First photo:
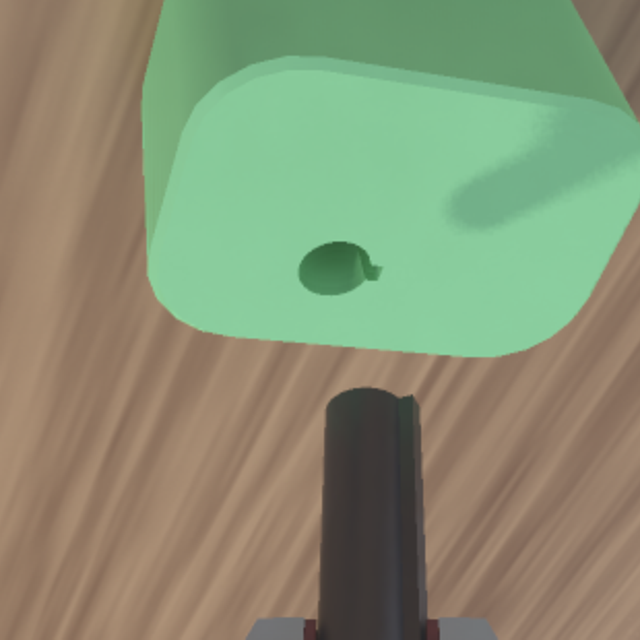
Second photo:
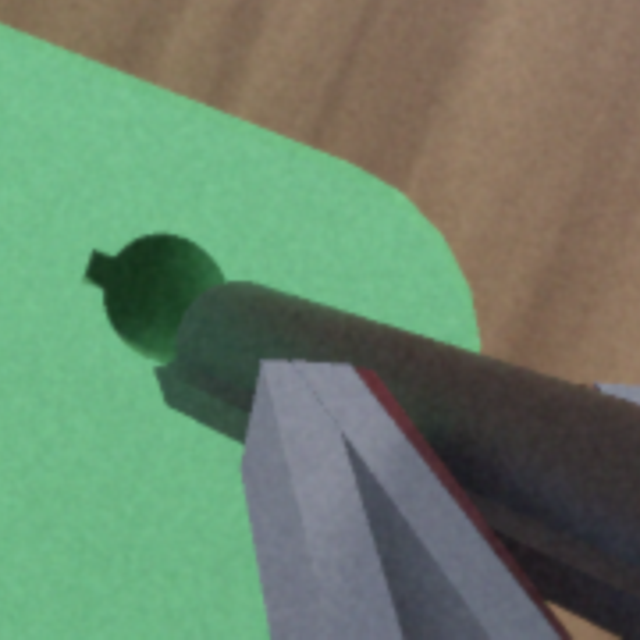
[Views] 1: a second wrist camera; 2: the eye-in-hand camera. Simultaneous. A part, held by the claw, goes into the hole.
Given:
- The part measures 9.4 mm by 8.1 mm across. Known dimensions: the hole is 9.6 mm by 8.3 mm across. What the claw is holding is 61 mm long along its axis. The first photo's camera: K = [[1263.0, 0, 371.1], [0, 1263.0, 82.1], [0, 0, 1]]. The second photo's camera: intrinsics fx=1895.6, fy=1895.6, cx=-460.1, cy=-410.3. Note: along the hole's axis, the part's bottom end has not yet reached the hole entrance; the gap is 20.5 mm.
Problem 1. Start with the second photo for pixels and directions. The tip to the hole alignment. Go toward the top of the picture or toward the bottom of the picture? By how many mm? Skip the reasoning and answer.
0.0 mm
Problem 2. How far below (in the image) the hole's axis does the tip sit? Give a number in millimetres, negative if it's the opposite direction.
0.0
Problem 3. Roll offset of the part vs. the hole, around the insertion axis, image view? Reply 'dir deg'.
ccw 39.3
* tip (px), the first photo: (365, 413)
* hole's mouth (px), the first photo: (334, 269)
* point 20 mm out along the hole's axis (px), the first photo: (364, 409)
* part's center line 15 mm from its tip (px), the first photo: (365, 550)
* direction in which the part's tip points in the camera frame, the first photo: [0.00, -0.61, 0.79]
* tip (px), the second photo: (244, 355)
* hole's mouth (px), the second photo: (166, 297)
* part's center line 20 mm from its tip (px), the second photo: (431, 431)
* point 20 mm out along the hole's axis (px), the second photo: (244, 353)
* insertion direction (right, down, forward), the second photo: [0.10, 0.20, 0.97]
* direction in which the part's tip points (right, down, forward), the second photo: [-0.07, 0.22, 0.97]
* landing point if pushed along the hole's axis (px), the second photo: (164, 297)
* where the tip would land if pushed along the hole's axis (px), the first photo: (335, 268)
